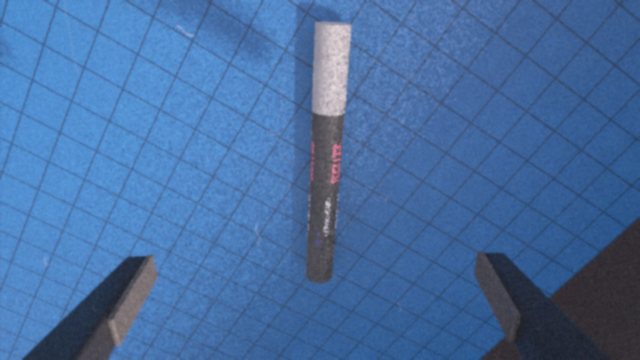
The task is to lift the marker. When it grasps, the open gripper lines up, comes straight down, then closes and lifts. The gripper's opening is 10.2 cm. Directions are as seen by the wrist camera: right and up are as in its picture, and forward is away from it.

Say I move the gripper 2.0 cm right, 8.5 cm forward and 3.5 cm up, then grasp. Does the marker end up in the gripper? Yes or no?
Yes

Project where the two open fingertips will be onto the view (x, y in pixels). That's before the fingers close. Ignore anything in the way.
(258, 164) and (452, 162)

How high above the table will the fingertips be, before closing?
0.5 cm
